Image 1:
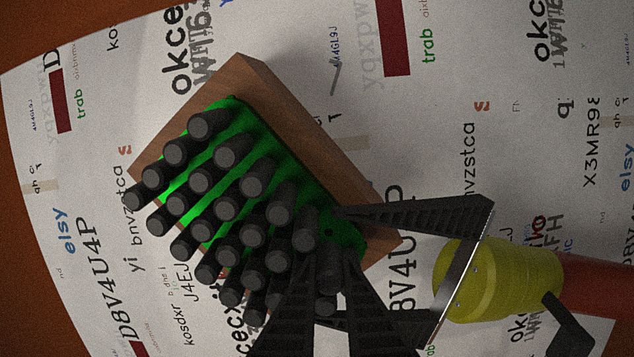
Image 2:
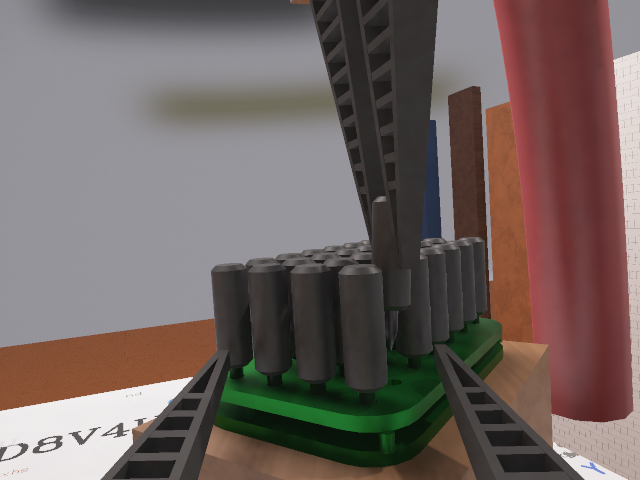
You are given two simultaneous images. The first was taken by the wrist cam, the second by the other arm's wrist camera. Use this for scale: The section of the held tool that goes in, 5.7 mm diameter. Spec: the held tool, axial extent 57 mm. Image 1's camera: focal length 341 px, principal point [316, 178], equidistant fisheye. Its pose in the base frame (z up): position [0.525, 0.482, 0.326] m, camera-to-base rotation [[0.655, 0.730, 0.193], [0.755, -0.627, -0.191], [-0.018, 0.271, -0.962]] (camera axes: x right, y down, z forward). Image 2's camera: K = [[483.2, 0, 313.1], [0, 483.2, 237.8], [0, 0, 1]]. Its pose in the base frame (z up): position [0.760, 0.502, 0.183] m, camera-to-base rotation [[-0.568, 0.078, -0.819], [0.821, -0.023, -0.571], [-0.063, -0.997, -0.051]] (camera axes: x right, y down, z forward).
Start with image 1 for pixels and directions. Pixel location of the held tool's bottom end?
[328, 240]
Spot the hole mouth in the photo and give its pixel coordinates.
[328, 232]
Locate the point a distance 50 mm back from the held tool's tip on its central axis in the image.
[329, 277]
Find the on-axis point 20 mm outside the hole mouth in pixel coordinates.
[329, 246]
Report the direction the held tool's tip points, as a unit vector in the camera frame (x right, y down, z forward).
[0.02, -0.20, 0.98]
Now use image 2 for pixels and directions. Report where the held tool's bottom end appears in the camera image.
[389, 352]
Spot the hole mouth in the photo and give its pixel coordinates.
[393, 382]
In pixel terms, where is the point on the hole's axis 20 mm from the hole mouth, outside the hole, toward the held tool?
[390, 329]
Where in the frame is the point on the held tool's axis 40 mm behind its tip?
[391, 244]
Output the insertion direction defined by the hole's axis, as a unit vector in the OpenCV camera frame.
[0.06, 1.00, 0.05]
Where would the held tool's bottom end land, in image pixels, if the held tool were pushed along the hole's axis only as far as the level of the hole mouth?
[391, 382]
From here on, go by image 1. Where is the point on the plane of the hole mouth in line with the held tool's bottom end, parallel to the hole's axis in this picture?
[328, 233]
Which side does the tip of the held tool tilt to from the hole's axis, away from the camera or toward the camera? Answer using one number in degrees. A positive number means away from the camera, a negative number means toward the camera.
4
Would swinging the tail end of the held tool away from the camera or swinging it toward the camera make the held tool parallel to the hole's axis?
Away
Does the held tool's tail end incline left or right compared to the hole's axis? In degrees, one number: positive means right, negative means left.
0
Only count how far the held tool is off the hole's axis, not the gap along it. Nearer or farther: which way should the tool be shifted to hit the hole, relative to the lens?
Nearer
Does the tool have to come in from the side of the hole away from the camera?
Yes
